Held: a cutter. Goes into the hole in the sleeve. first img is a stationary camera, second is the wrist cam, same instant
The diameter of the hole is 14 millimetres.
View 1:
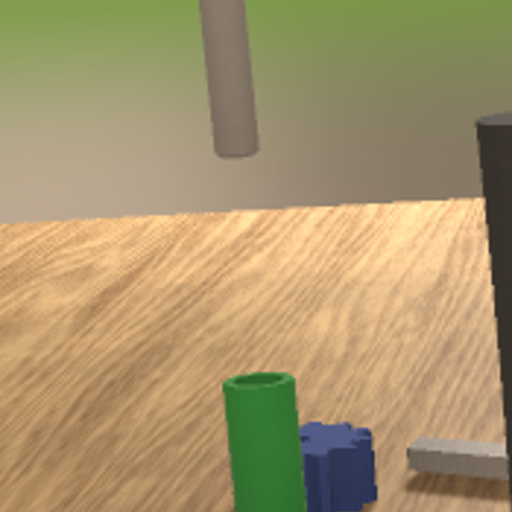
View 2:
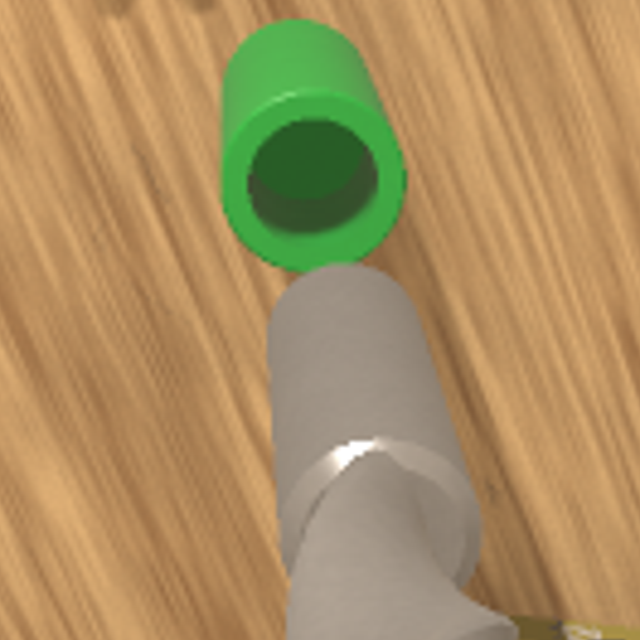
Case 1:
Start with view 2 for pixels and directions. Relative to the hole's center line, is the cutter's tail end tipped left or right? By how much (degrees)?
0°
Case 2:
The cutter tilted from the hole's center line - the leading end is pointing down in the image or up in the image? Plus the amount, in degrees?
0°
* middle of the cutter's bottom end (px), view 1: (237, 155)
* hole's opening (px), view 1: (258, 379)
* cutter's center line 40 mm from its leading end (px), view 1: (222, 4)
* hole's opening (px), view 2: (313, 183)
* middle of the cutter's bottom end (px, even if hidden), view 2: (343, 334)
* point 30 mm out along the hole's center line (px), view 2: (325, 249)
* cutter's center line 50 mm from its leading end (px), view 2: (389, 582)
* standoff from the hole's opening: 62 mm
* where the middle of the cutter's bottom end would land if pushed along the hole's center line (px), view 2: (313, 177)
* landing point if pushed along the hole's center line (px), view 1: (259, 379)
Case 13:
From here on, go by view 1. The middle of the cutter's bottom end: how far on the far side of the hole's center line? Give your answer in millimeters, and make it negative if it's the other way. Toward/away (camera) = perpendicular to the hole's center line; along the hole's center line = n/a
1
